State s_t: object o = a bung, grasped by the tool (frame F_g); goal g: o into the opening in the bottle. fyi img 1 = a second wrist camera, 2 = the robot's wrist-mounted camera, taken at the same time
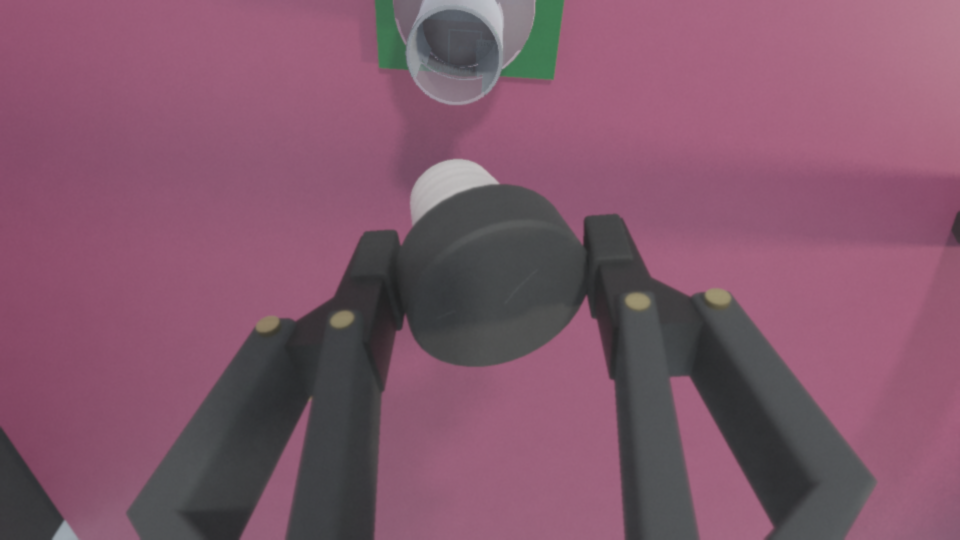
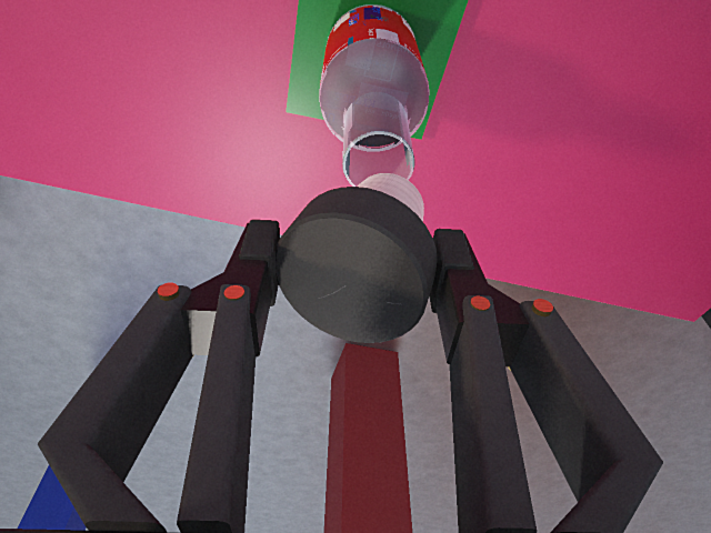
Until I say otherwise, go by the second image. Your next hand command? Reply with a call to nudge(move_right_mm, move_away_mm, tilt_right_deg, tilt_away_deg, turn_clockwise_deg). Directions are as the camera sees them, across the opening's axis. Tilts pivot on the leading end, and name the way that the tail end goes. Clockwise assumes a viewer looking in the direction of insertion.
nudge(-2.8, 20.6, 17, 7, 0)
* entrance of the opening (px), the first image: x=454, y=57
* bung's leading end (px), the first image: x=452, y=198
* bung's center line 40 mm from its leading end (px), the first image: x=496, y=286
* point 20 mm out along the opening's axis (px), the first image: x=450, y=76
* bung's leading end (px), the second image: x=388, y=206
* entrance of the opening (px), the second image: x=378, y=165
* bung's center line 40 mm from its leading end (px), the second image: x=353, y=273
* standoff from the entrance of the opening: 64.2 mm
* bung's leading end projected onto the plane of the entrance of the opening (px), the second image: x=381, y=124
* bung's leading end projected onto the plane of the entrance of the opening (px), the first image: x=463, y=113
